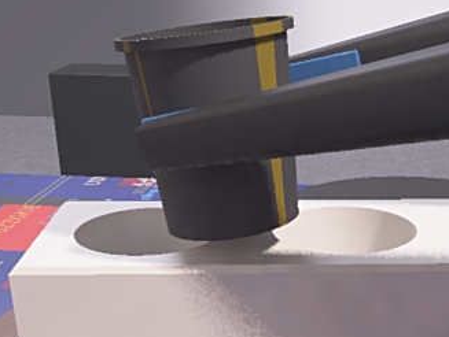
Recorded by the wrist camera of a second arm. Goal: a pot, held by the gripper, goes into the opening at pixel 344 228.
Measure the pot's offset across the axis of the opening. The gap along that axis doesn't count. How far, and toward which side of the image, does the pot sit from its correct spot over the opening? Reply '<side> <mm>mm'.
left 24mm

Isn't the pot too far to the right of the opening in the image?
No

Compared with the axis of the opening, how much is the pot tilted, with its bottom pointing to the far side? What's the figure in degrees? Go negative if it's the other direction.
-3

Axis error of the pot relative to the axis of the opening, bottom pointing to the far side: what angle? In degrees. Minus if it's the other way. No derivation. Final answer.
-3

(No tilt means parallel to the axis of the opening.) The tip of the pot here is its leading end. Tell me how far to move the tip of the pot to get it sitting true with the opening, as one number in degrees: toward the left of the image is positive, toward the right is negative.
7°

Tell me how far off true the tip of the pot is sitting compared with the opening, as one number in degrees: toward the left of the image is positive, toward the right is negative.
-7°

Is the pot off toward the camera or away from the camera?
toward the camera

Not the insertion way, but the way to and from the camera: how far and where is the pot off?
8 mm too close to the camera

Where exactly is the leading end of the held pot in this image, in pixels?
(233, 219)

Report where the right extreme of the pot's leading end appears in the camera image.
(299, 212)

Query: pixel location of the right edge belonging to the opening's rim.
(416, 228)

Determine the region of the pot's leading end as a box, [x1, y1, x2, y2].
[168, 201, 299, 241]

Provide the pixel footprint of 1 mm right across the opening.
4.4

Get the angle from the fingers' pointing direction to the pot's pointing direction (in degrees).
84 deg

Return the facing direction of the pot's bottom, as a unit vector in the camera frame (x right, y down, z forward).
[0.12, 0.92, 0.38]

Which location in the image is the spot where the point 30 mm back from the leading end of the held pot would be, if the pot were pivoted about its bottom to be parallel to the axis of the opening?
(229, 77)

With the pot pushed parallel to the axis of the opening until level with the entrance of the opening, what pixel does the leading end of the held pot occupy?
(234, 240)

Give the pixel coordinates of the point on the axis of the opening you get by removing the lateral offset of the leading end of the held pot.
(345, 208)
